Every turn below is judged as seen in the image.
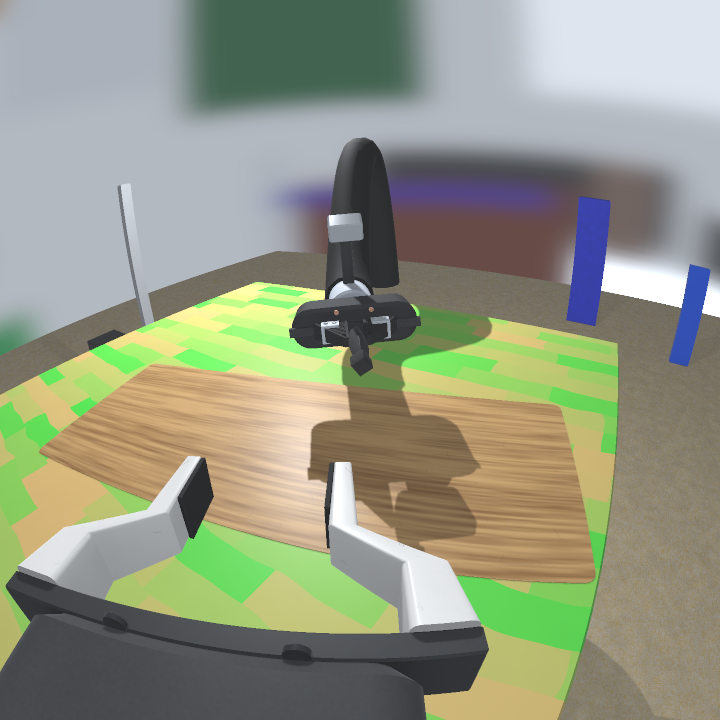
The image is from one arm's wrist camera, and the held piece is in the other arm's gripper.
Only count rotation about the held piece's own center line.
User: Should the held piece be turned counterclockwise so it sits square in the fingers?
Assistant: No
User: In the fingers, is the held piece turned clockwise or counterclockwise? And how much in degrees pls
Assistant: Counterclockwise, 32 deg
